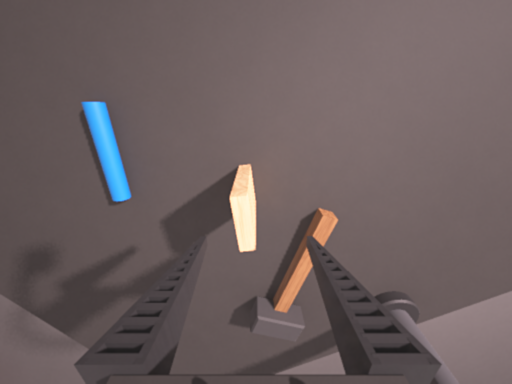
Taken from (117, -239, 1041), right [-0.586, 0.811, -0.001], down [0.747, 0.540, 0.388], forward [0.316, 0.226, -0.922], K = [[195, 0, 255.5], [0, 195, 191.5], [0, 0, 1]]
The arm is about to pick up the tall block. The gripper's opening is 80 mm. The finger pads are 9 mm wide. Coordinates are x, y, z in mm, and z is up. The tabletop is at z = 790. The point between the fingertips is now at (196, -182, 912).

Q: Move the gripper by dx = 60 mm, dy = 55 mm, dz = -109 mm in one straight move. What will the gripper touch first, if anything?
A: Nothing

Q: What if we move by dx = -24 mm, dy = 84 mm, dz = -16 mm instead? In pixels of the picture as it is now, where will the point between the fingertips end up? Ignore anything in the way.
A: (344, 256)

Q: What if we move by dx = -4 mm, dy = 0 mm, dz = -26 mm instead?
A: (258, 220)

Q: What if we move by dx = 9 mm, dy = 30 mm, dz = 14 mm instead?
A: (280, 277)

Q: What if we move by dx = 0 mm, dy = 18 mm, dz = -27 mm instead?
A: (272, 232)
